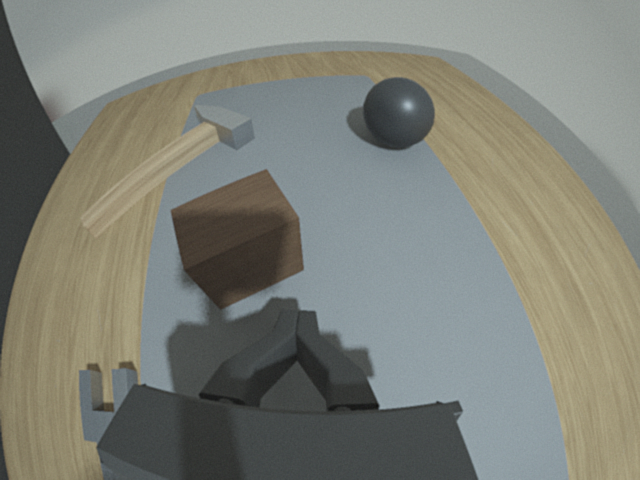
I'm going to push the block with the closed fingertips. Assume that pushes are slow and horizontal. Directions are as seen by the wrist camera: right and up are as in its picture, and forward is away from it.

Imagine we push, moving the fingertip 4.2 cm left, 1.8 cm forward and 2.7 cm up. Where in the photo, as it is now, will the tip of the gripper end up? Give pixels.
(229, 266)

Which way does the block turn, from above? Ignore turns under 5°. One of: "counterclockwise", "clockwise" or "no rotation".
clockwise
